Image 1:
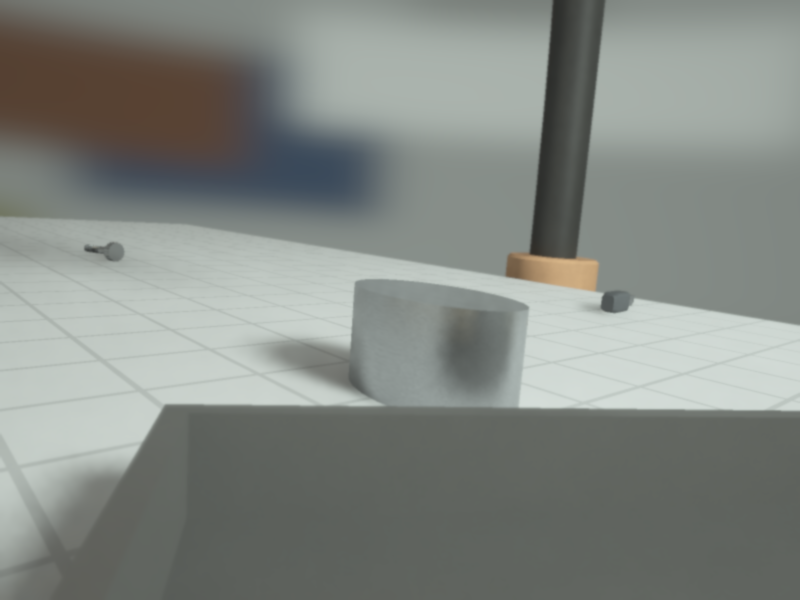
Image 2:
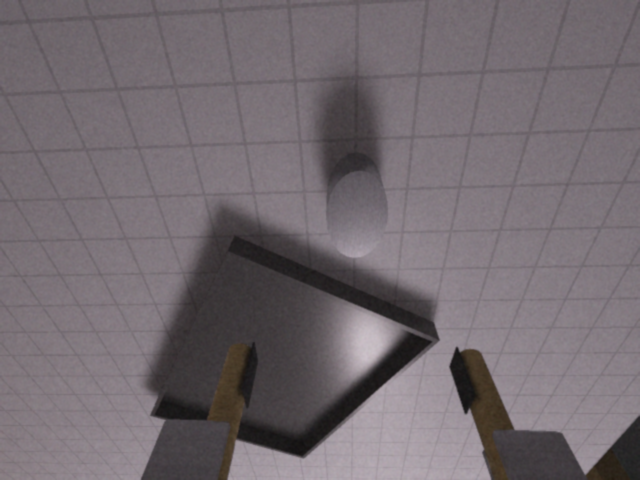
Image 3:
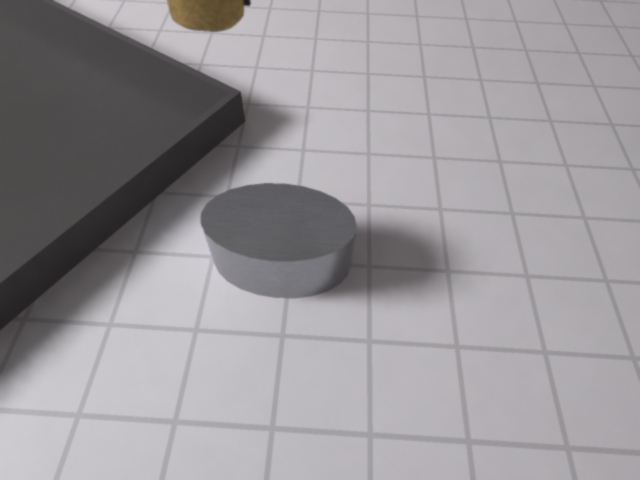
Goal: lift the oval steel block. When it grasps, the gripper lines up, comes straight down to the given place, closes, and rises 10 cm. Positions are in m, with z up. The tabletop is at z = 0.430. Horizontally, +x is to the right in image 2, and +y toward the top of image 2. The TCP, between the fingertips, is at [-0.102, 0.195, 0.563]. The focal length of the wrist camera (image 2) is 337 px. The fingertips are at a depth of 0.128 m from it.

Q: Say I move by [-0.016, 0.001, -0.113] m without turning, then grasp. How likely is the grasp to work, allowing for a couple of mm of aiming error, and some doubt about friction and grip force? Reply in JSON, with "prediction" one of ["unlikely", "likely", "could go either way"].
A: {"prediction": "unlikely"}

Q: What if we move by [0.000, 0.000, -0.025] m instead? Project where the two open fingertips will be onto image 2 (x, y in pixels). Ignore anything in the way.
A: [267, 304] and [435, 308]

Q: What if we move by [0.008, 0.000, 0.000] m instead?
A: [277, 352] and [473, 357]

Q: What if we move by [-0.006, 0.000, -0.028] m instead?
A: [256, 299] and [421, 302]
